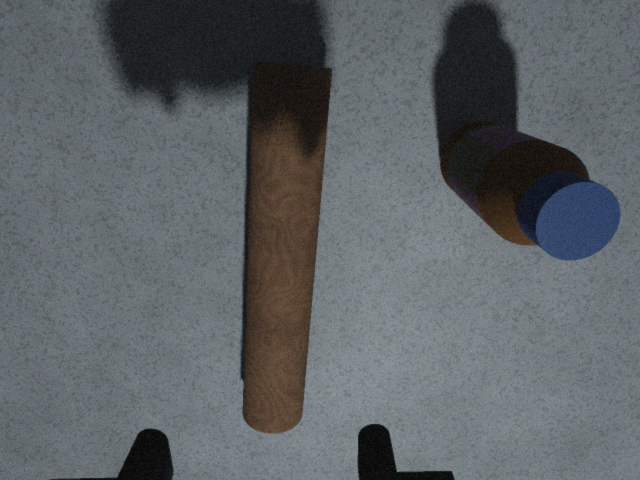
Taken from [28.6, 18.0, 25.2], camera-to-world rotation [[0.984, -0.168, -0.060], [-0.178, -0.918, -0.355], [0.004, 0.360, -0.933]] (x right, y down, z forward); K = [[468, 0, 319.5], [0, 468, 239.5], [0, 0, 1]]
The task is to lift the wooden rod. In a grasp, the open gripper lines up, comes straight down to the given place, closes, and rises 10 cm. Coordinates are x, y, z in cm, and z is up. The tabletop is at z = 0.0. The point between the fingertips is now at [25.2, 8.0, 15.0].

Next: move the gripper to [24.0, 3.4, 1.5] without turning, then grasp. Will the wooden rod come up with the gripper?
Yes
